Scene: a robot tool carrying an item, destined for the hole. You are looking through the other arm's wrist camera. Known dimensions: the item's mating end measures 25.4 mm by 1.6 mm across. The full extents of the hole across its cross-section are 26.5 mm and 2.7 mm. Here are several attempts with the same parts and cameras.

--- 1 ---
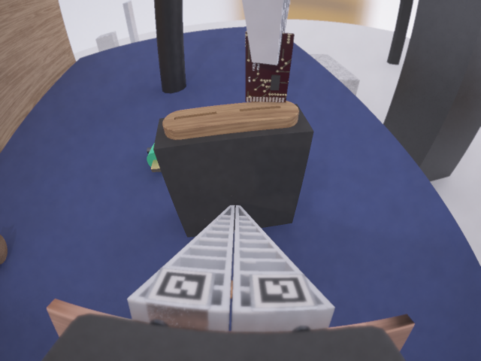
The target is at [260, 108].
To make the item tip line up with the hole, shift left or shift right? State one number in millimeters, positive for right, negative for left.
-3.0
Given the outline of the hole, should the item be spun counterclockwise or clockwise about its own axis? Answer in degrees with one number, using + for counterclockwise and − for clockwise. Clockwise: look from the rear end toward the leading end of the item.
9.2
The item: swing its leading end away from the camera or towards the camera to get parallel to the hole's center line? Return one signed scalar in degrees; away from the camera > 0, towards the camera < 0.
-6.2
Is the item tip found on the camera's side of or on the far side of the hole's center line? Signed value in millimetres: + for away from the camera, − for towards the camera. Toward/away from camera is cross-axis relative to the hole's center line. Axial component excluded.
2.4
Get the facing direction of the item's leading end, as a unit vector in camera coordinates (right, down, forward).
[0.01, 0.58, 0.81]

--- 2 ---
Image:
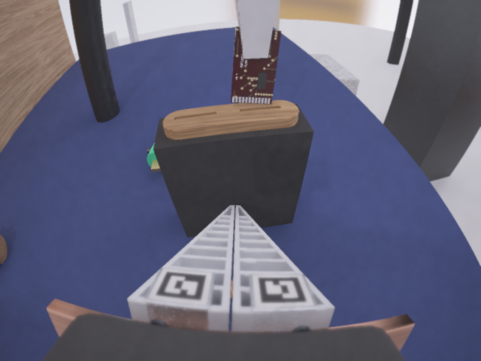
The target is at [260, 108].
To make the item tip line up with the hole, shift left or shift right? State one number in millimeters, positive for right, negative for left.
5.8
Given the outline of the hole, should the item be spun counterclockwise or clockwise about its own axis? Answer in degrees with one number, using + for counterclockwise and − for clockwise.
1.8
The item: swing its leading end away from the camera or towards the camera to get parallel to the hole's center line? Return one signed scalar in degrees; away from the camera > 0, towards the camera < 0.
9.7
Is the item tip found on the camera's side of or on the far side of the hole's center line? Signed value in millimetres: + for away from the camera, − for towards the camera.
-0.7
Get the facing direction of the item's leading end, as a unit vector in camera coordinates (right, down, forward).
[-0.08, 0.78, 0.62]

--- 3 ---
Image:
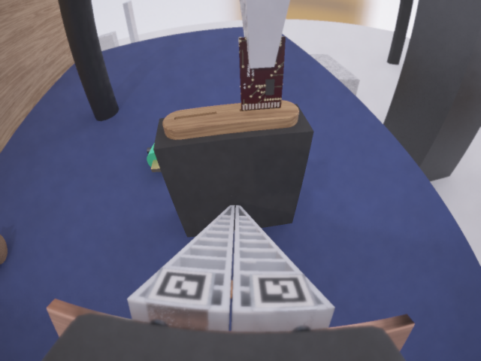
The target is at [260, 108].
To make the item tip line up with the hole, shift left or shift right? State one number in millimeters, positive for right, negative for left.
-0.5
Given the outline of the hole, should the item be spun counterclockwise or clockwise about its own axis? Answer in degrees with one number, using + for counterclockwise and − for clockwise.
0.0
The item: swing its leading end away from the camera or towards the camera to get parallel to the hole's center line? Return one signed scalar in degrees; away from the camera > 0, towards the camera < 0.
0.1
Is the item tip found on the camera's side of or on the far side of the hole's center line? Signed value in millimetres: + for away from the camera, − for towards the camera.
0.2
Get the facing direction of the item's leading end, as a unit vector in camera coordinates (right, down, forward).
[0.03, 0.67, 0.74]

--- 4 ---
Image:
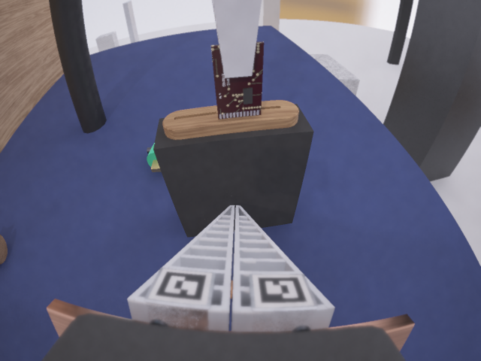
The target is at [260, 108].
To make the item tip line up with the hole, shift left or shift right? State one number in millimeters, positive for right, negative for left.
12.7
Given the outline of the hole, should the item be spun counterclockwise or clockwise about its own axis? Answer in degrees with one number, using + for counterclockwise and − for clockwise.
0.0
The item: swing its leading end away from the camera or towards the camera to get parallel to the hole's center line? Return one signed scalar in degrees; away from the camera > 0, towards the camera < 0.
-5.7
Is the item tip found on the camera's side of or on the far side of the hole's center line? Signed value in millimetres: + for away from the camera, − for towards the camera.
-10.6
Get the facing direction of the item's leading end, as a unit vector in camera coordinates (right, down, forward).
[0.02, 0.59, 0.81]

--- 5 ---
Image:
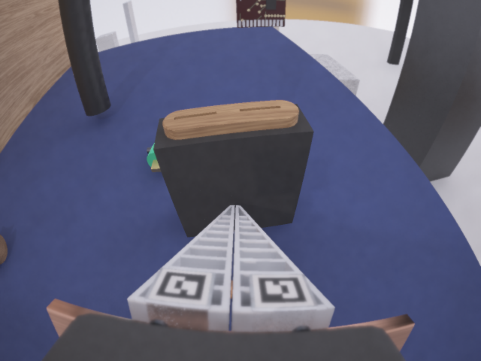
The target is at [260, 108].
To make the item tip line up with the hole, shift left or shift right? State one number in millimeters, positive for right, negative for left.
0.3
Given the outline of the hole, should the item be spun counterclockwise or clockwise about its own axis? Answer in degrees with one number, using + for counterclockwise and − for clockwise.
0.0
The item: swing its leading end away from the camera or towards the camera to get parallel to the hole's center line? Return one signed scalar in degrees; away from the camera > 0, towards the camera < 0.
0.4
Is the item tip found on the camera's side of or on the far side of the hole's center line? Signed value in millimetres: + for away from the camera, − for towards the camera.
-0.2
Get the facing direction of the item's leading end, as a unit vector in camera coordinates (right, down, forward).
[0.03, 0.67, 0.74]

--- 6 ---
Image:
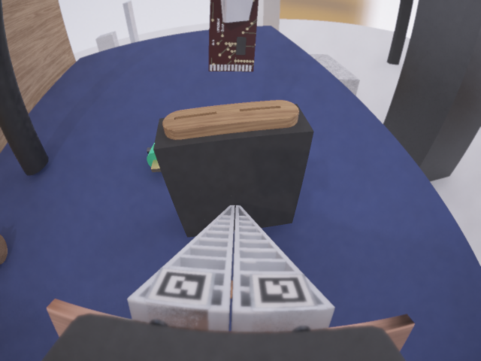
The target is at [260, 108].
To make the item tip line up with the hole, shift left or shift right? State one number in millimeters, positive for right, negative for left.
17.2
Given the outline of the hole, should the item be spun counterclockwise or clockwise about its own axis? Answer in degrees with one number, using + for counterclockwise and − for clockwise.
1.3
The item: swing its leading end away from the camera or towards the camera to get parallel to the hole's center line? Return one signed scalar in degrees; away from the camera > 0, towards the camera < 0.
10.4
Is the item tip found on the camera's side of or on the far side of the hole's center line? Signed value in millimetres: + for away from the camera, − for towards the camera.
-1.3
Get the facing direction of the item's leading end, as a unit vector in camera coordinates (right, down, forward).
[-0.05, 0.79, 0.61]

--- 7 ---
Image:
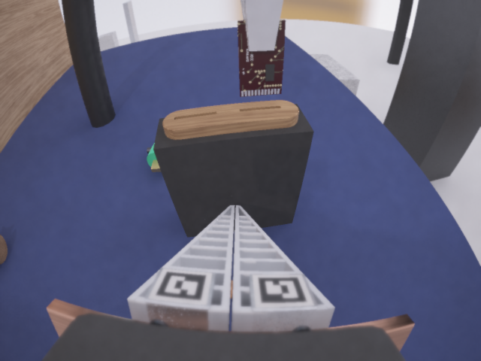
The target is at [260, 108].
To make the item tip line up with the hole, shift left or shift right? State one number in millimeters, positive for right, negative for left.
0.0
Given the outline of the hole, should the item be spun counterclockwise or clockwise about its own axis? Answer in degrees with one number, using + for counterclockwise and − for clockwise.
0.0
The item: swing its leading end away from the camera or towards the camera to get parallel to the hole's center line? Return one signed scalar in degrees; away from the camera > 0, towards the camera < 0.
0.0
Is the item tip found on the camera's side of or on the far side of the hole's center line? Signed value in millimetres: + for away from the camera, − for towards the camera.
0.0
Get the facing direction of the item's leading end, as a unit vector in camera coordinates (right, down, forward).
[0.03, 0.67, 0.74]
